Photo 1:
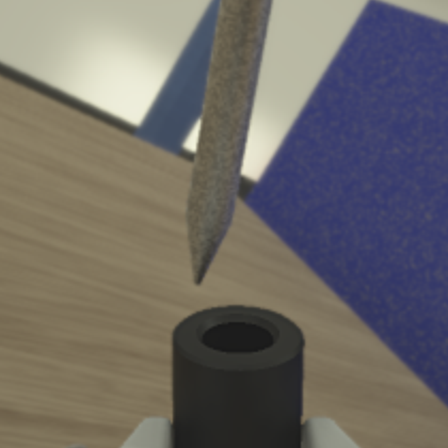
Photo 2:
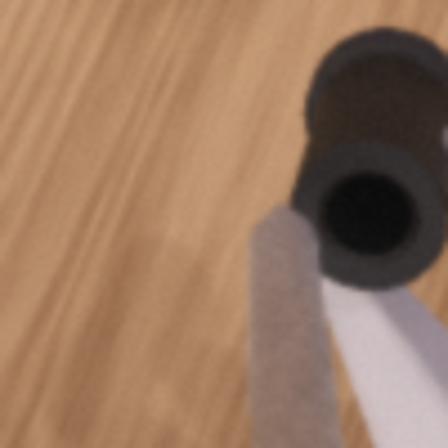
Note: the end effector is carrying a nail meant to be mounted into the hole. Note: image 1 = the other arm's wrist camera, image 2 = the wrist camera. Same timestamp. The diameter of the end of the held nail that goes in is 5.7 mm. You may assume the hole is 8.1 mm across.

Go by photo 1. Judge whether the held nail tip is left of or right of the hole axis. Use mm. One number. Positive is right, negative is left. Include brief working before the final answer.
Tip at [197, 283], hole at [237, 332]
Gap along the axis ≈ 3.1 mm
Pushed straight in, it lands at [197, 307]
Its miss has a component of 40.4 px left
Scale that way ≈ 8.49 px/mm
Offset = 40.4 / 8.49 = 4.8 mm
So: -4.8
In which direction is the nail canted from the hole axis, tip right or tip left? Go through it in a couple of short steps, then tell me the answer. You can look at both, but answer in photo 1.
Tip at [197, 283]
30 mm back along its center line: [240, 38]
If it were straight, that would be at [195, 33]
The difference has a component of 44.2 px right
At about 8.96 px/mm, that's 44.2 / 8.96 = 4.9 mm
Its back end leans asin(4.9 / 30) = 9° that way, so its tip points left
So: left
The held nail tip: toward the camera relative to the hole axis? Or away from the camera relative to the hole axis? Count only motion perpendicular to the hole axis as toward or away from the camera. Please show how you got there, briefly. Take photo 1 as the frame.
Photo 1: tip at [197, 283], hole at [237, 332]
Photo 2: tip at [280, 207], hole at [368, 219]
Let g be the gap along the axis, d the offset away from photo 1's camera, and s the offset to the right in photo 1
s ≈ -4.8 mm
In photo 1 it looks 5.6 mm out along the axis: 0.89 g + 0.46 d + 0.02 s = 5.6
In photo 2 it looks 0.3 mm out along the axis: 0.43 g - 0.63 d - 0.64 s = 0.3
Solving: g = 3.0 mm, d = 6.5 mm
So: away
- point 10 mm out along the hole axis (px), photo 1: [238, 248]
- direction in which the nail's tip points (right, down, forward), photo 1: [-0.16, 0.96, 0.24]
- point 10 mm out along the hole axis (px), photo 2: [360, 269]
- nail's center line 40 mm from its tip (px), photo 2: [295, 435]
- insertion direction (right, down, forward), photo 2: [0.11, -0.25, 0.96]
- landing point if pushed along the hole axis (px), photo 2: [285, 192]
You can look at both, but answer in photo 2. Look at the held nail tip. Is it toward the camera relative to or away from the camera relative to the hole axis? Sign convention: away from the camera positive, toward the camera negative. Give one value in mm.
-0.6
